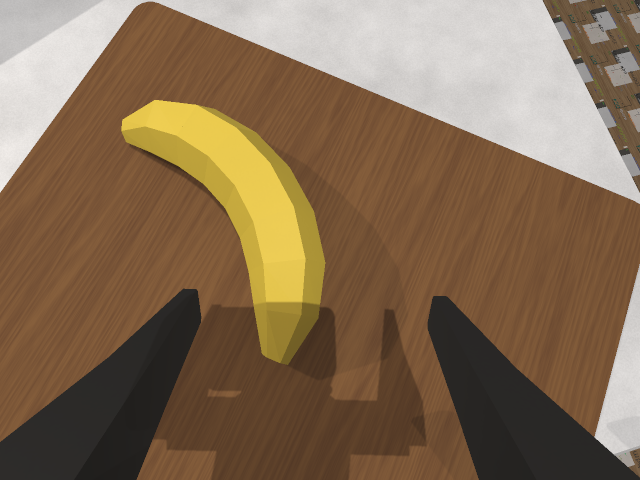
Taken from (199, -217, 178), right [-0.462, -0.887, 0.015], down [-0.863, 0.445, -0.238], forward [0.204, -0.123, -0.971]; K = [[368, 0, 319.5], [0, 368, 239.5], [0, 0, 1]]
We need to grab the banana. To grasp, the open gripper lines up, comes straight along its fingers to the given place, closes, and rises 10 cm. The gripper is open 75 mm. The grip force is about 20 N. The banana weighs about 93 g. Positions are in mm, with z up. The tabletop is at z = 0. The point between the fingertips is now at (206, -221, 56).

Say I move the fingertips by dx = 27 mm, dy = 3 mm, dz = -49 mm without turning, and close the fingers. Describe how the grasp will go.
It's held firmly, and lifts cleanly.

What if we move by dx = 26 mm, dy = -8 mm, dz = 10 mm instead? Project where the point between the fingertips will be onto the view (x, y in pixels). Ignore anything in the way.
(299, 218)

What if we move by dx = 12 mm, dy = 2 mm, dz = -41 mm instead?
(298, 289)

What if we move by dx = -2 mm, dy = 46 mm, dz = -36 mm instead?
(214, 369)

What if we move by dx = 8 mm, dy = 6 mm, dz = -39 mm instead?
(294, 303)
